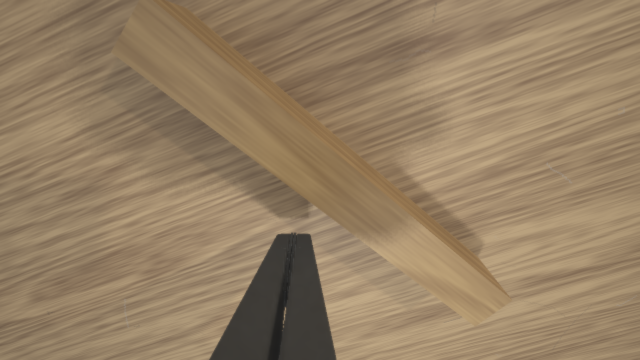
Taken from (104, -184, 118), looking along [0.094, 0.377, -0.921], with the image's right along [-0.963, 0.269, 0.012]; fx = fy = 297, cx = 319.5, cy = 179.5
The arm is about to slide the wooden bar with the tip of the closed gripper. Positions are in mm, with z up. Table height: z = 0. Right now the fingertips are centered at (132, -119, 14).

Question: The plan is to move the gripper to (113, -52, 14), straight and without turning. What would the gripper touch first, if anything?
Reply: Nothing
